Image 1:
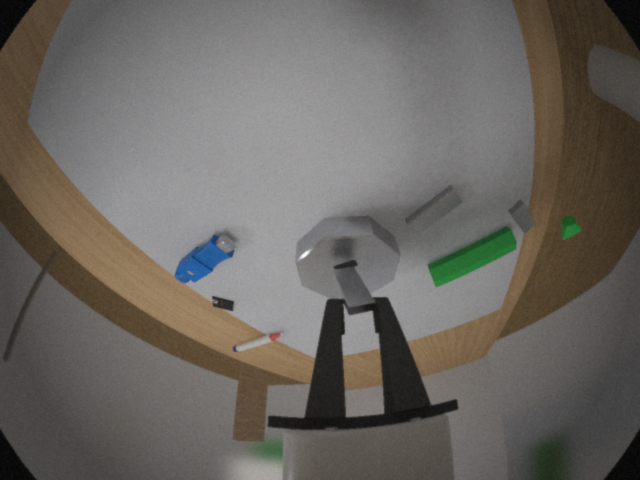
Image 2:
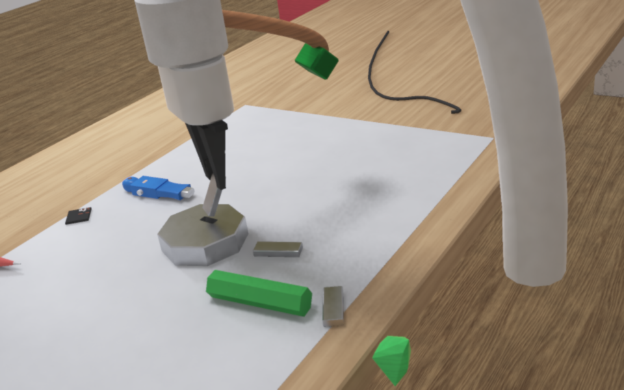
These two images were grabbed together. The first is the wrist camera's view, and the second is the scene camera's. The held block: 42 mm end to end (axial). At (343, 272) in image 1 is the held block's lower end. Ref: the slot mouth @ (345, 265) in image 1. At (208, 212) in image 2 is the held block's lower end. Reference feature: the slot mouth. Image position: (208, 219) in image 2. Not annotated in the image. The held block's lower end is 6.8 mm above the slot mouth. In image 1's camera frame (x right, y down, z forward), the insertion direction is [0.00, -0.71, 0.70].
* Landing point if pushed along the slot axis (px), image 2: (209, 218)
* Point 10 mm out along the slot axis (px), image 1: (346, 277)

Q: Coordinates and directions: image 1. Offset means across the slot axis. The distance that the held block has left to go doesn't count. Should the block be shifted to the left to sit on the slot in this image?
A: No

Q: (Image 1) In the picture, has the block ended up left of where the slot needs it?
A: Yes

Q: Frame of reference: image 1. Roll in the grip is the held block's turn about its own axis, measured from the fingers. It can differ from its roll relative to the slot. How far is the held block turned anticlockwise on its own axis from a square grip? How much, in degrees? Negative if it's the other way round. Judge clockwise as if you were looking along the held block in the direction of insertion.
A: 4
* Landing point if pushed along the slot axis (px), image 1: (342, 264)

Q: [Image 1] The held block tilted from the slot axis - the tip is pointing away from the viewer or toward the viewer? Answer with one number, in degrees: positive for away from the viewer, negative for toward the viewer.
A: 22

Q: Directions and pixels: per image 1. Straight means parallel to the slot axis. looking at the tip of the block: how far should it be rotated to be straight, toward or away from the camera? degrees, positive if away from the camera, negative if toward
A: -22°
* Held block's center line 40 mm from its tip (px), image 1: (361, 307)

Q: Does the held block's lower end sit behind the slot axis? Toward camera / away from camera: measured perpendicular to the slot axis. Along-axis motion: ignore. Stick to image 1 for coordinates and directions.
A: No

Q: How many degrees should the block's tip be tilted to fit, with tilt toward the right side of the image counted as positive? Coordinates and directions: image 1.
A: 12°

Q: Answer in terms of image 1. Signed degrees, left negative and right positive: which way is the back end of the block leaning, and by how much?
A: +12°

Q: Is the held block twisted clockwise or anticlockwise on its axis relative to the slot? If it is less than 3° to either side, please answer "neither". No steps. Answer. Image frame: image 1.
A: Clockwise

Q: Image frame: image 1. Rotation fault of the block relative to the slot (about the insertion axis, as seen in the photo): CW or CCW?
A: CW

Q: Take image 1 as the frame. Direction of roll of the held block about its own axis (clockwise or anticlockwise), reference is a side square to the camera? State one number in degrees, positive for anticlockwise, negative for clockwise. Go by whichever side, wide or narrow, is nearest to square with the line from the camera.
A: -21
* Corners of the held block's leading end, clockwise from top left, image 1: (332, 270), (353, 266), (353, 273), (333, 277)

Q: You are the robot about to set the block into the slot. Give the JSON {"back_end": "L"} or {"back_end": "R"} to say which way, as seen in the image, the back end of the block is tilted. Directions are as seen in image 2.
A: {"back_end": "R"}

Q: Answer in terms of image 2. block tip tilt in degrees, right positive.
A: -25
